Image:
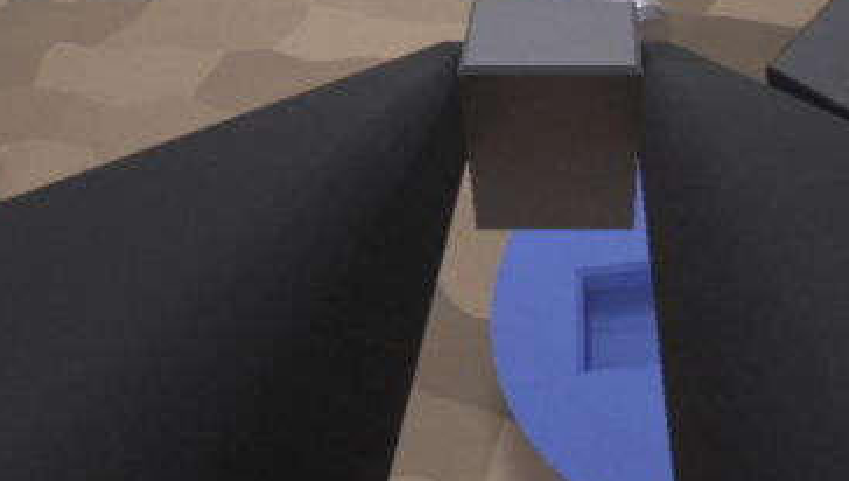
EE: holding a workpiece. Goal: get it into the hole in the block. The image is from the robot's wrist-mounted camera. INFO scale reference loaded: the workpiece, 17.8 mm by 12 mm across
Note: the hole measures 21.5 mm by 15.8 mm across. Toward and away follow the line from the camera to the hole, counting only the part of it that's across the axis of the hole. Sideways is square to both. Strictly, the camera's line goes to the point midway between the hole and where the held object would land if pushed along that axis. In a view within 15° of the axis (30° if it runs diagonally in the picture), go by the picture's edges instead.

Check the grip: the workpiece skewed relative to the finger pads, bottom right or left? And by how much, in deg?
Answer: 0 degrees
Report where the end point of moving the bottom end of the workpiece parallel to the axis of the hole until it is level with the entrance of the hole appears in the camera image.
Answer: [628, 344]
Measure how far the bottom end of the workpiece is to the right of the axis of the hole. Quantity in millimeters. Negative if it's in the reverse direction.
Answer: -4.8
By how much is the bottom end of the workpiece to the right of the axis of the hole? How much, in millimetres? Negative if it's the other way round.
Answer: -4.8
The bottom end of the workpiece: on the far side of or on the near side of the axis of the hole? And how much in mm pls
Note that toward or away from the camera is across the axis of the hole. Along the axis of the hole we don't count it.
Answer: 3.5 mm to the near side
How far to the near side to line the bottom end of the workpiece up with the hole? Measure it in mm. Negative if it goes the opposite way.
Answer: -3.5
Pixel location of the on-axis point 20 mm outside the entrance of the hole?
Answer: [624, 254]
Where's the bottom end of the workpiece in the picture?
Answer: [557, 191]
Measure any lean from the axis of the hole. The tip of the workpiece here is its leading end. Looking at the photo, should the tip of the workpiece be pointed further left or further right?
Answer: It should be pointed further right.
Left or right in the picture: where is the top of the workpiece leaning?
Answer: Right
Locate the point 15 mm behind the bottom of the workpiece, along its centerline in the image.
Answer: [554, 98]
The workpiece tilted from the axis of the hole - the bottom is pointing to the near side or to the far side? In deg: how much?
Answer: 5 degrees to the near side
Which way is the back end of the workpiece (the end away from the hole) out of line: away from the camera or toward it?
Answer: Away from the camera
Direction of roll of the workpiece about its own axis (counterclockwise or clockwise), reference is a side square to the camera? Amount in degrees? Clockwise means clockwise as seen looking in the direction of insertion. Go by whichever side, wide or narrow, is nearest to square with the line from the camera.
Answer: 3 degrees clockwise
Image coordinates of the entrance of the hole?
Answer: [646, 312]
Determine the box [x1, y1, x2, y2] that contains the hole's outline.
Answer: [581, 258, 719, 368]
